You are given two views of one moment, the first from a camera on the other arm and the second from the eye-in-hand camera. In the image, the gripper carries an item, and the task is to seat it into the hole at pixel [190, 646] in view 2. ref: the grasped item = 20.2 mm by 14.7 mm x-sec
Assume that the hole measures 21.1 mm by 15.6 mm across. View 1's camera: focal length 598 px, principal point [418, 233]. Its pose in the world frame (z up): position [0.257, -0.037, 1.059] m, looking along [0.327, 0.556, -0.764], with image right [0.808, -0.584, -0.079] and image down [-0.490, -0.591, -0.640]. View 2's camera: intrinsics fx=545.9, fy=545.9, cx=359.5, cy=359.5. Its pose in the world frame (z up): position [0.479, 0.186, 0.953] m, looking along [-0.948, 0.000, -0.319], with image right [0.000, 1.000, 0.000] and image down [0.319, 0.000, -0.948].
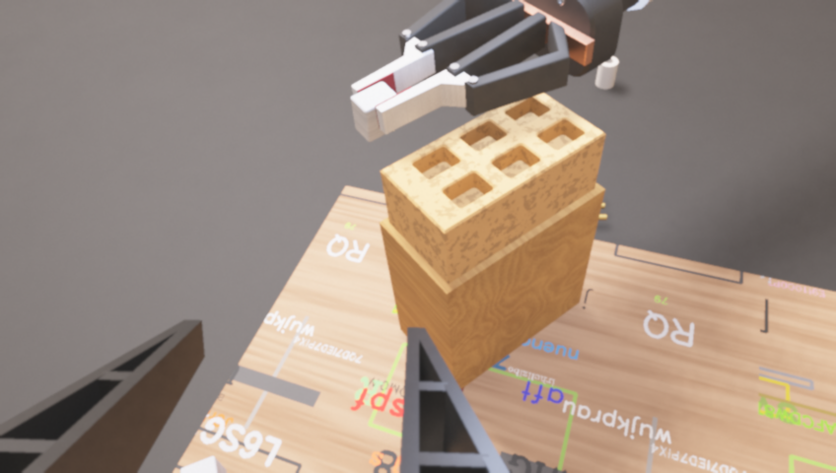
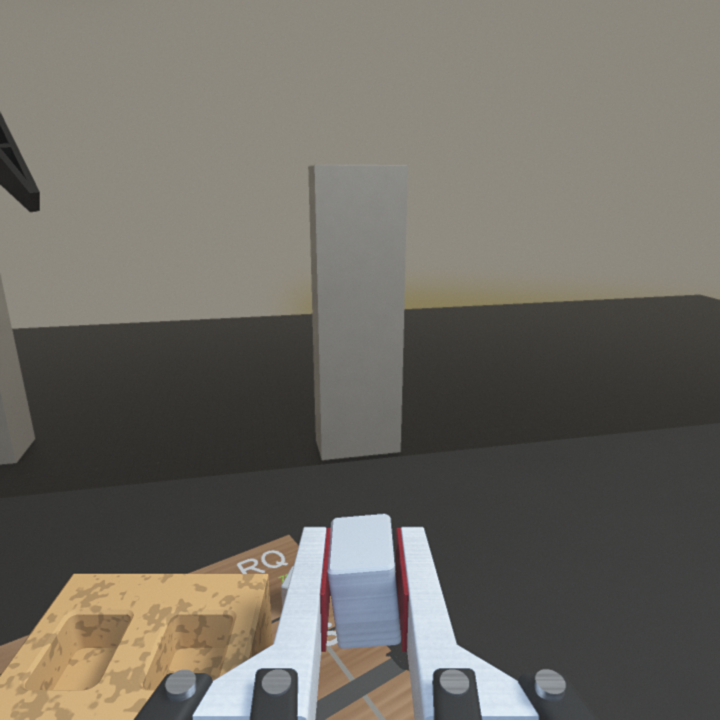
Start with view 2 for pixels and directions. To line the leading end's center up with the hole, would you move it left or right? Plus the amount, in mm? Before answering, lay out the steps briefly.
Leading end at [369, 615], hole at [190, 646]
Gap along the axis ≈ 0.8 mm
Pushed straight in, it lands at [369, 617]
Its miss has a component of 180.1 px right
Scale that way ≈ 4.28 px/mm
Offset = 180.1 / 4.28 = 42.1 mm
Answer: left, 42.1 mm
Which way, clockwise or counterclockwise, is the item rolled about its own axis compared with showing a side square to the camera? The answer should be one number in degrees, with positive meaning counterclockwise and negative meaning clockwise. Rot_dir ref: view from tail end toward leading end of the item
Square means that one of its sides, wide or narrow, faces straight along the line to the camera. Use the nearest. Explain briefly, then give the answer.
Across its leading end, its midline runs from [342, 617] to [396, 613]
Square to the camera, that would run from [342, 618] to [396, 611]
So it's rolled about 4° clockwise
Answer: -4
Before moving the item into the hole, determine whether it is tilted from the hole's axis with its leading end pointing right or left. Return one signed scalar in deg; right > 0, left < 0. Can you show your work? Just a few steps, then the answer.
Leading end at [369, 615]
20 mm back along its center line: [361, 547]
If it were straight, that would be at [369, 546]
The difference has a component of 8.2 px left
At about 4.24 px/mm, that's 8.2 / 4.24 = 1.9 mm
Its tail end leans asin(1.9 / 20) = 5° that way, so its leading end points right
Answer: 5
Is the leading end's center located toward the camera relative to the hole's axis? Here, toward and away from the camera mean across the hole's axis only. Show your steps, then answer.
View 2: leading end at [369, 615], hole at [190, 646]
View 1: leading end at [377, 127], hole at [436, 161]
Let g be the gap along the axis, d the offset away from view 2's camera, and s the offset to the right in view 2
s ≈ 42.1 mm
In view 2 it looks -4.5 mm out along the axis: 0.72 g + 0.68 d - 0.14 s = -4.5
In view 1 it looks 20.7 mm out along the axis: 0.73 g - 0.48 d + 0.49 s = 20.7
Solving: g = 0.9 mm, d = 1.1 mm
Answer: no
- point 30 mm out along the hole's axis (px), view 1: [432, 114]
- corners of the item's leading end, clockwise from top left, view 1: [356, 127], [385, 113], [398, 126], [369, 142]
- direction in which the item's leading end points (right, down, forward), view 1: [0.02, 0.58, 0.82]
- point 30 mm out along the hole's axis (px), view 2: [176, 536]
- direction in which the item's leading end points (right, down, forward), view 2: [0.10, 0.94, 0.32]
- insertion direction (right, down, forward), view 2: [0.00, 0.95, 0.32]
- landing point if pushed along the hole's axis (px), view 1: [377, 128]
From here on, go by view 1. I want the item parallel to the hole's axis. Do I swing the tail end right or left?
left
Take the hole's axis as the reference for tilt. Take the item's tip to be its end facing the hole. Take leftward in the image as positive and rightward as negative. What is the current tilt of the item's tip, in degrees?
3°
